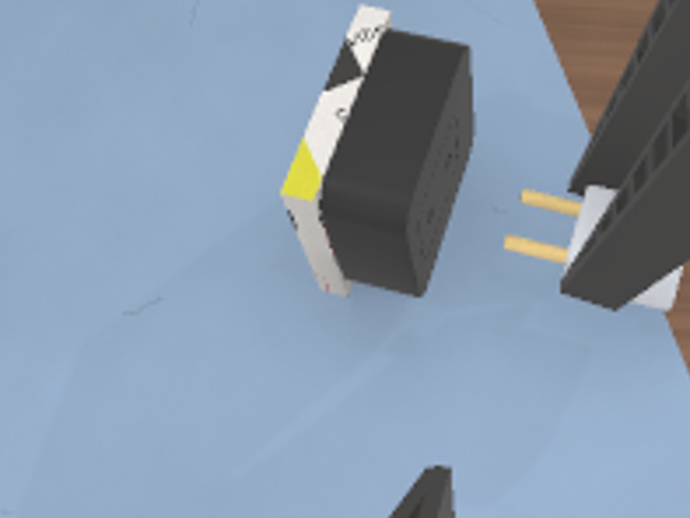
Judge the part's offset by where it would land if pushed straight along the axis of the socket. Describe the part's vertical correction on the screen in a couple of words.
Move it up
